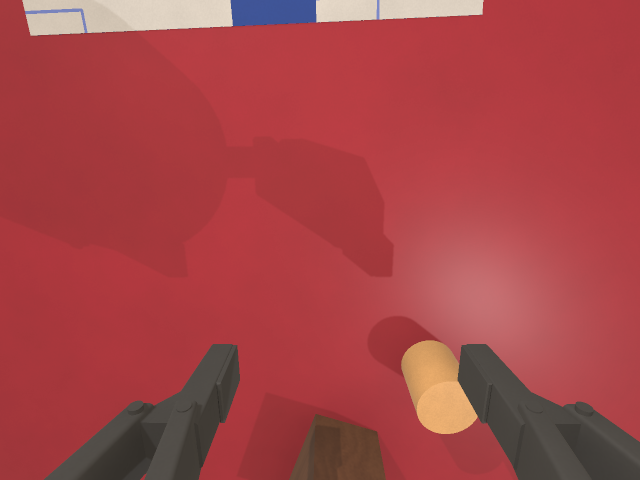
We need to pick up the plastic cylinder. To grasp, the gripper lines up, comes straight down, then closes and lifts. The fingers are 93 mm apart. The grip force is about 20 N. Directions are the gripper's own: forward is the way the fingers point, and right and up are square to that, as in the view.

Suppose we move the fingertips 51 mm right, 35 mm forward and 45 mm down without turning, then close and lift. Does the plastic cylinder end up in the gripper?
Yes.

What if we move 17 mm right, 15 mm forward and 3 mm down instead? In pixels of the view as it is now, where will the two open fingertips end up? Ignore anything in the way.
(284, 348) and (484, 348)

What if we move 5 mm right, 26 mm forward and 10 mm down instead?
(261, 347) and (447, 347)

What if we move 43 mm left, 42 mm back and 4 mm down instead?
(71, 453) and (368, 454)

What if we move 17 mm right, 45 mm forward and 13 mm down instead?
(290, 333) and (457, 333)

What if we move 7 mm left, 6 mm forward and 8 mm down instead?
(227, 369) and (436, 369)

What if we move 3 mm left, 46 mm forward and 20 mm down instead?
(255, 342) and (419, 342)

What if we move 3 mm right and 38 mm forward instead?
(262, 318) and (437, 318)

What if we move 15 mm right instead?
(274, 362) and (494, 362)
